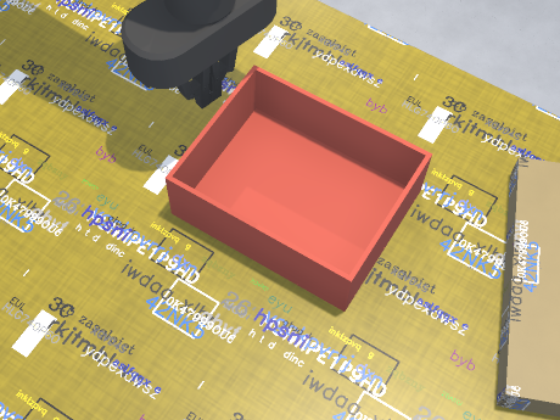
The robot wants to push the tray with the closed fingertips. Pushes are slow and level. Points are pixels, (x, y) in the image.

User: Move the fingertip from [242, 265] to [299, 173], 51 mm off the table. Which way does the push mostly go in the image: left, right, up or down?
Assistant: up

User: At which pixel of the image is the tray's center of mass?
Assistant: [297, 189]

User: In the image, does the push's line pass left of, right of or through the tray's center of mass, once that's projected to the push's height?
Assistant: Through it

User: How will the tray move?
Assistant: It slides along with almost no turn.
